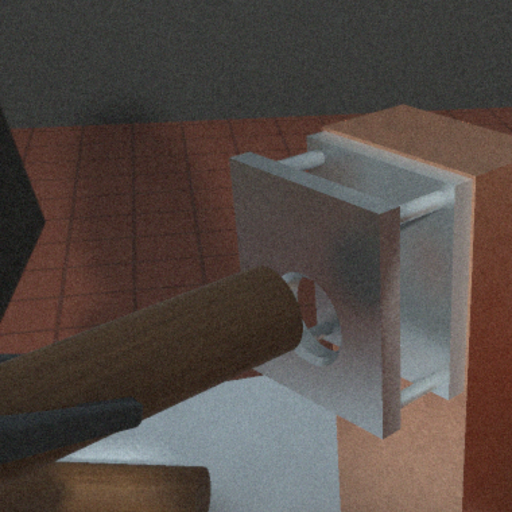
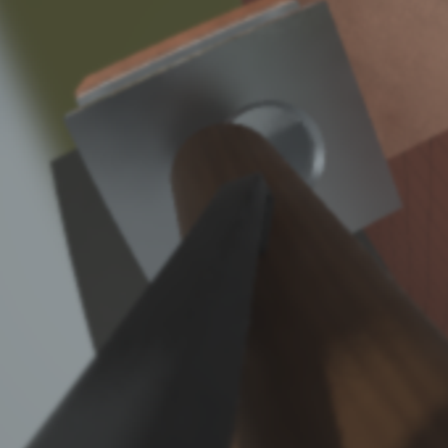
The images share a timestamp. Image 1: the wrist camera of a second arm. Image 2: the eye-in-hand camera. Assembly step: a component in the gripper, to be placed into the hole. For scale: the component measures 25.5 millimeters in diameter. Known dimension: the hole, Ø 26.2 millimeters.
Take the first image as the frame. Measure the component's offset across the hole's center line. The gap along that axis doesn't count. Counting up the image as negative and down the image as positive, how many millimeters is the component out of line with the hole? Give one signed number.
-7 mm
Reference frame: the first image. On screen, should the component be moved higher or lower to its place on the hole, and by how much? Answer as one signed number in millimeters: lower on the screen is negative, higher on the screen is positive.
-7 mm
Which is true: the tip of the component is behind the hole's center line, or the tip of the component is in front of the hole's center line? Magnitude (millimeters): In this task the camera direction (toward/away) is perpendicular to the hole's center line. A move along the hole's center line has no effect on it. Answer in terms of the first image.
in front, 11 mm
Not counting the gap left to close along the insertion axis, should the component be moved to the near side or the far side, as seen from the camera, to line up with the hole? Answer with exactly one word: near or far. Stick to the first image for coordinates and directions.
far
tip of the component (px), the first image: (272, 309)
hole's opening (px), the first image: (306, 320)
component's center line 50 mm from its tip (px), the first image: (114, 376)
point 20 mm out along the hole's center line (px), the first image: (254, 343)
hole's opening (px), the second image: (268, 158)
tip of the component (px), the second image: (226, 177)
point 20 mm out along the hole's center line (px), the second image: (286, 180)
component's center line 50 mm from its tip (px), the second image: (273, 273)
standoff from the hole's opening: 17 mm
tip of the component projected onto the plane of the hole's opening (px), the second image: (217, 158)
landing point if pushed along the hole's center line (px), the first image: (317, 290)
